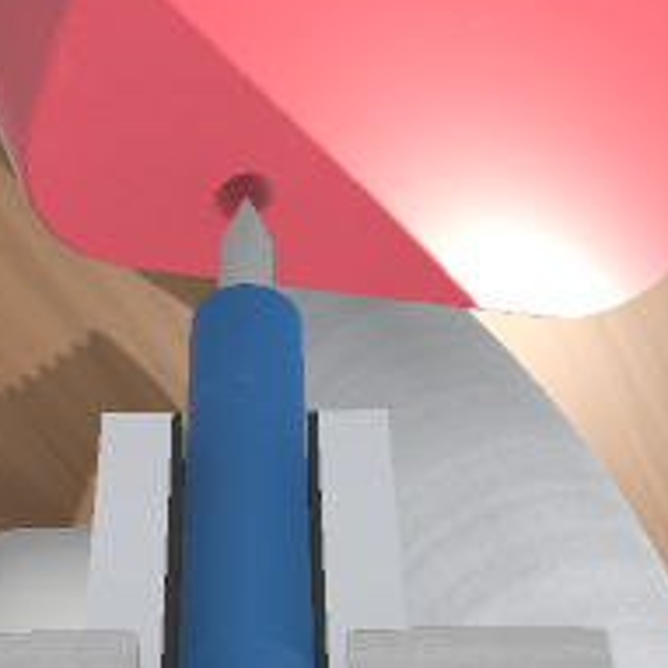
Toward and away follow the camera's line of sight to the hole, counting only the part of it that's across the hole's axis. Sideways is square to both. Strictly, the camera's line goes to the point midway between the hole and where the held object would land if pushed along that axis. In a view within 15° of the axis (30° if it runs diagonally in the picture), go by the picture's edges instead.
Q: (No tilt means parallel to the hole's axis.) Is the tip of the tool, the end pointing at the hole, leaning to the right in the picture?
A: Yes
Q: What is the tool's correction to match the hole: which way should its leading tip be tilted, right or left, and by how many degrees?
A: Left, 17 degrees
